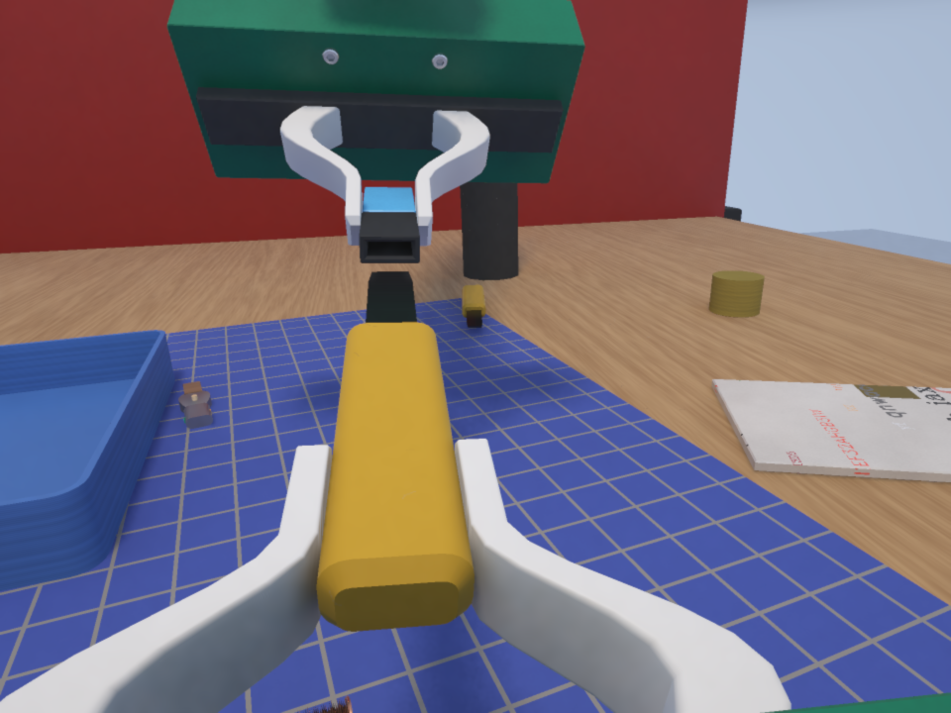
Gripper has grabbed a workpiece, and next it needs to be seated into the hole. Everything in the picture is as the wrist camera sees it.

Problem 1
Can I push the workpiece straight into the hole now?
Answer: Yes. It's lined up and straight, so guide it straight in.
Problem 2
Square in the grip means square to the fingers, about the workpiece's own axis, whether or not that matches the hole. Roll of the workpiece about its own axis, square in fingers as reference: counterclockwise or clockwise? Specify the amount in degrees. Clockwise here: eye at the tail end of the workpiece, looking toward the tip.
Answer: 0°
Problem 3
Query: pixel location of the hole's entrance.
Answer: (389, 249)
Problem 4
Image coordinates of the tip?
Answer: (390, 273)
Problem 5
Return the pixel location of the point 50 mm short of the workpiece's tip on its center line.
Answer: (392, 372)
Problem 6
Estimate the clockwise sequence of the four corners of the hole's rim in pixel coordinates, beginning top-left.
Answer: (366, 242), (412, 242), (412, 256), (367, 256)
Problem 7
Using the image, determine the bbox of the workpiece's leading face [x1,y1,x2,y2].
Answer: [371, 271, 408, 275]
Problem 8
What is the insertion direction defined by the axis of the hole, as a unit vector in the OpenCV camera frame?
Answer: [-0.13, -0.47, 0.87]
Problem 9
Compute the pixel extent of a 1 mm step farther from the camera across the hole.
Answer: 3.5
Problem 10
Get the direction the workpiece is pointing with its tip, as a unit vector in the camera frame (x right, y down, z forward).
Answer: [-0.13, -0.47, 0.87]
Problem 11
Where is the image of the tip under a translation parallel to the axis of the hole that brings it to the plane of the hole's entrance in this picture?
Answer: (389, 249)
